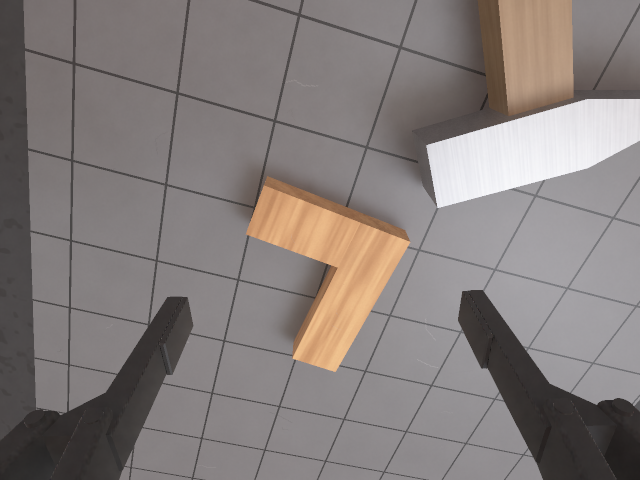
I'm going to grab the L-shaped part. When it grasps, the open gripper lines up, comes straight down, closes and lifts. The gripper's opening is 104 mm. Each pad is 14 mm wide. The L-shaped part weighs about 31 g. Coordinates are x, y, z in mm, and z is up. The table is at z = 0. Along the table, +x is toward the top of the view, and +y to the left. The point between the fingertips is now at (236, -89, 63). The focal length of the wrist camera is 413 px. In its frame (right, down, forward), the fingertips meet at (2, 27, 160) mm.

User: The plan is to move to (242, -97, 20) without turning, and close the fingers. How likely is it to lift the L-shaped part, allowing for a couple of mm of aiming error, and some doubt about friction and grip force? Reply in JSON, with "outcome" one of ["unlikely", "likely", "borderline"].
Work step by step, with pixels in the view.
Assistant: Open fingertips: (231, 246) and (452, 241)
Their height above the table: 20 mm
Way in: clear.
Between the pads: nothing. They close 7 mm short of it.
Answer: {"outcome": "unlikely"}

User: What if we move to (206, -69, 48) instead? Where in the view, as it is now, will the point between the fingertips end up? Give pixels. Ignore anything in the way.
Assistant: (281, 342)

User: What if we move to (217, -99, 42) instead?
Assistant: (346, 313)

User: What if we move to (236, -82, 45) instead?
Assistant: (309, 284)

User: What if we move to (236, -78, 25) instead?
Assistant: (300, 260)

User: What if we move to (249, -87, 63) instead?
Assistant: (321, 279)

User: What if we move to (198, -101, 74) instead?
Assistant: (354, 402)
